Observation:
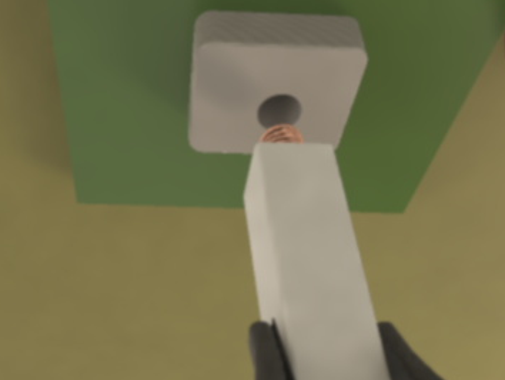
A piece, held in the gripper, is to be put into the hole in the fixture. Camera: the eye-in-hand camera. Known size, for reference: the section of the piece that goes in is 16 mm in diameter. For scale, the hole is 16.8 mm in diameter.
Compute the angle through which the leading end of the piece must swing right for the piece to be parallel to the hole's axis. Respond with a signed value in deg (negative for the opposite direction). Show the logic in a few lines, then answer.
Leading end at (280, 140)
50 mm back along its center line: (299, 243)
If it were straight, that would be at (293, 245)
The difference has a component of 6.5 px right
At about 3.11 px/mm, that's 6.5 / 3.11 = 2.1 mm
Its rear end leans asin(2.1 / 50) = 2° that way, so its leading end points left
=> 2
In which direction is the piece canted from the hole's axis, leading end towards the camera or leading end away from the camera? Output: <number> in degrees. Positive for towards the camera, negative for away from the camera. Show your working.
If it were straight, the piece would be seen about 42° from end-on
It's seen about 42° from end-on
Its rear end leans 42 - 42 = 0°
=> 0
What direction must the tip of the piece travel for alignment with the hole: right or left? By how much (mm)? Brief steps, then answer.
Leading end at (280, 140), hole at (279, 113)
Gap along the axis ≈ 10.0 mm
Pushed straight in, it lands at (277, 122)
Its miss has a component of 2.6 px left
Scale that way ≈ 2.7 px/mm
Offset = 2.6 / 2.7 = 1.0 mm
=> 1.0 mm right
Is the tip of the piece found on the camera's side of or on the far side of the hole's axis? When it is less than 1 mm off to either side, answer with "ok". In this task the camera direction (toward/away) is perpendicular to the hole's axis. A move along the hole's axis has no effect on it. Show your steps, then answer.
Leading end at (280, 140), hole at (279, 113)
Gap along the axis ≈ 10.0 mm
Pushed straight in, it lands at (277, 122)
Its miss has a component of 9.0 px away from the camera
Scale that way ≈ 2.12 px/mm
Offset = 9.0 / 2.12 = 4.2 mm
=> far side
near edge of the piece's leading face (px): (278, 125)
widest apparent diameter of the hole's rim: 46 px
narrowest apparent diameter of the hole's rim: 36 px
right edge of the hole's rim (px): (301, 108)
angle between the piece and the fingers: 32°
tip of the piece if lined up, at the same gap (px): (281, 131)
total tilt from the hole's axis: 2°
